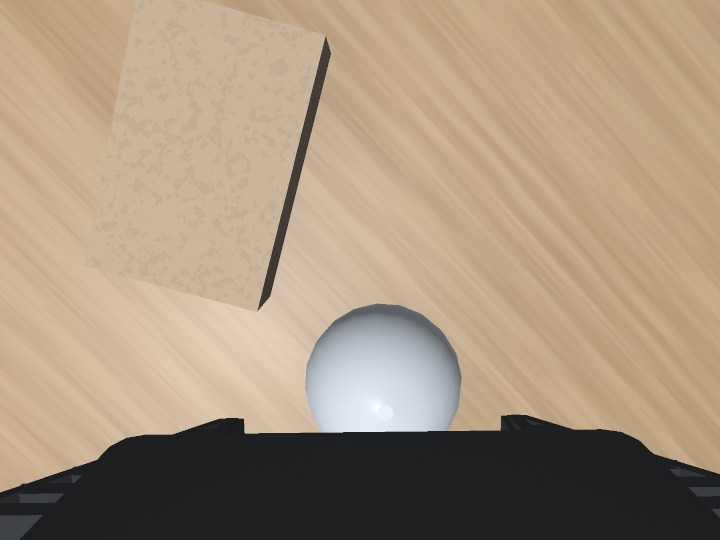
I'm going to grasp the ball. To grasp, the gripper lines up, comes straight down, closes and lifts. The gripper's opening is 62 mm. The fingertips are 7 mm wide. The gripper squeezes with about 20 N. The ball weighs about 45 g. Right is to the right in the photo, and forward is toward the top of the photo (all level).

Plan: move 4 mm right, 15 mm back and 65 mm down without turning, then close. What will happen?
It's held firmly, and lifts cleanly.

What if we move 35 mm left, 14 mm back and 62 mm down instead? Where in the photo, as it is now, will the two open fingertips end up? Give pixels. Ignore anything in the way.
(186, 392) and (359, 389)

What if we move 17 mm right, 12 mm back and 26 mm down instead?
(324, 431) and (538, 428)

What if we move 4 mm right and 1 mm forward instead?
(262, 429) and (517, 426)

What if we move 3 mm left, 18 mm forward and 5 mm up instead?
(224, 366) and (494, 362)
